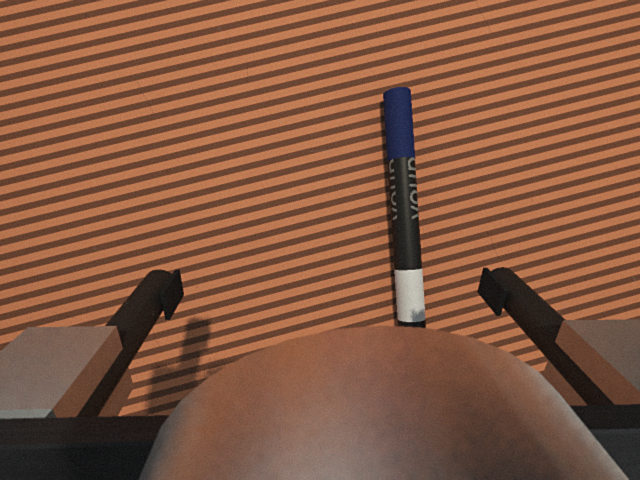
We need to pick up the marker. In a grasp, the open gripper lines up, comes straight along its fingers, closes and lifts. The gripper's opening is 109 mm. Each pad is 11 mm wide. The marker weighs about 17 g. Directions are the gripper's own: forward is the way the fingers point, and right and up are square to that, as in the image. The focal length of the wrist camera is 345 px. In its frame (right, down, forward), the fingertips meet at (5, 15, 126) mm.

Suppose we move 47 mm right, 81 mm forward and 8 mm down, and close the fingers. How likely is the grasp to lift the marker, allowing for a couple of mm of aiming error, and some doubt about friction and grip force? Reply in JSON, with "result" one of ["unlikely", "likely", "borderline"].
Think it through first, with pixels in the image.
Open fingertips: (309, 219) and (491, 219)
Their height above the table: 7 mm
Way in: clear.
The fingers overlap it by 12 mm from their tips.
Width at the pads: 15 mm
Once gripped, the pads press on it head-on.
Weight: about 17 g
Center of mass: (404, 210)
The pads can hold that.
Answer: {"result": "likely"}
